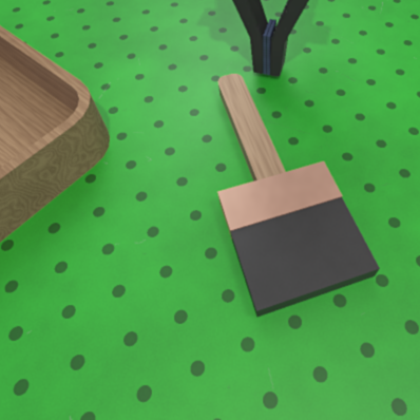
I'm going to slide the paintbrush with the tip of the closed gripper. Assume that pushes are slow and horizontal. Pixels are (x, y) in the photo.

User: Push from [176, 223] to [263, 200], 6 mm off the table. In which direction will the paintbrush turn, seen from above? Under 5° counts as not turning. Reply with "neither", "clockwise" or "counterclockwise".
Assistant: neither
